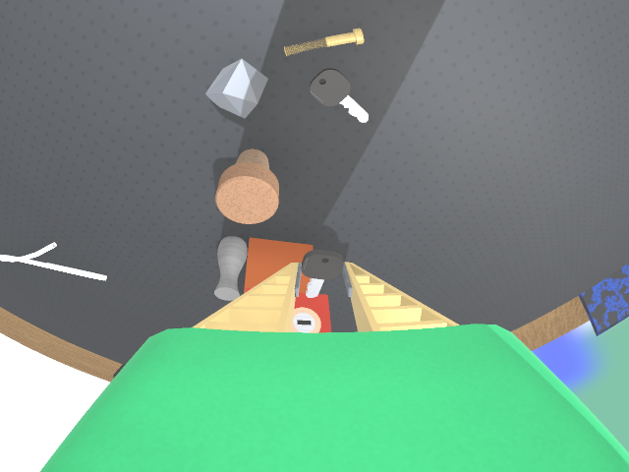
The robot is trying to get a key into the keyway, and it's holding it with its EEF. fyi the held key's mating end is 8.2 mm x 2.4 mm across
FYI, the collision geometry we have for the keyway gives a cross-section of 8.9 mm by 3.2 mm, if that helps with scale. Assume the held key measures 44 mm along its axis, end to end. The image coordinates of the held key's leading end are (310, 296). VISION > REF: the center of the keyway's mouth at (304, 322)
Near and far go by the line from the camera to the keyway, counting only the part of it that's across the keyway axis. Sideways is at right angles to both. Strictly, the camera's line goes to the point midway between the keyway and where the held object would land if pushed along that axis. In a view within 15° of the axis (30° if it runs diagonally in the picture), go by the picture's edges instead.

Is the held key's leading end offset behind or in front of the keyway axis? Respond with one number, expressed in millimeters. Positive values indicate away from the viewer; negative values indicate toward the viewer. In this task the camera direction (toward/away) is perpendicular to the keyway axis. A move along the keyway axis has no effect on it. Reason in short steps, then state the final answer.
Tip at (310, 296), keyway at (304, 322)
Gap along the axis ≈ 7.0 mm
Pushed straight in, it lands at (307, 301)
Its miss has a component of 20.5 px away from the viewer
Scale that way ≈ 1.34 px/mm
Offset = 20.5 / 1.34 = 15.3 mm
Answer: +15.3
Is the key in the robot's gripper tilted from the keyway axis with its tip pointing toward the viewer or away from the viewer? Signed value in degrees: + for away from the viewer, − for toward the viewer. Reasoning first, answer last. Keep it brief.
If it were straight, the key would be seen about 34° from end-on
It's seen about 33° from end-on
Its rear end leans 34 - 33 = 1° toward the viewer, so its tip points away from the viewer
Answer: +1
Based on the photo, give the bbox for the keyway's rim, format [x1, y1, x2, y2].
[296, 319, 311, 325]
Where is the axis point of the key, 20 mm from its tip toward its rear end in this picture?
(316, 278)
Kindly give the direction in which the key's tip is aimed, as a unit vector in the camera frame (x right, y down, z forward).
[-0.21, 0.66, 0.72]
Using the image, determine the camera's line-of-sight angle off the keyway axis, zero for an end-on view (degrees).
29
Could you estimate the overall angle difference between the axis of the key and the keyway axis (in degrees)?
2
